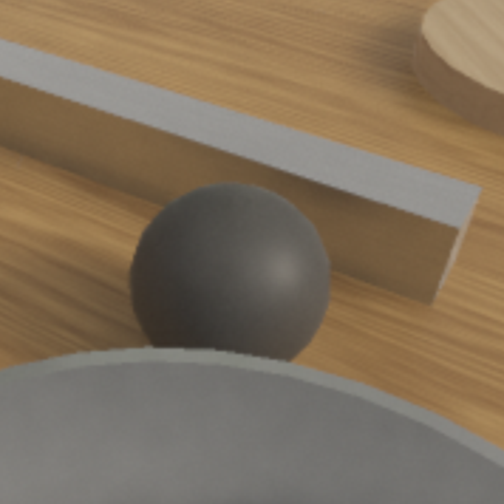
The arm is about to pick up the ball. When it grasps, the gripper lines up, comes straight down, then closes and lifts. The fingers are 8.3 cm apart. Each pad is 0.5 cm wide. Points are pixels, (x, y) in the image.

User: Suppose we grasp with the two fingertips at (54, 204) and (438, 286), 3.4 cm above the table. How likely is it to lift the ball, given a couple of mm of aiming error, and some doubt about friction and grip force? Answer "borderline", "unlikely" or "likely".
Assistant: borderline
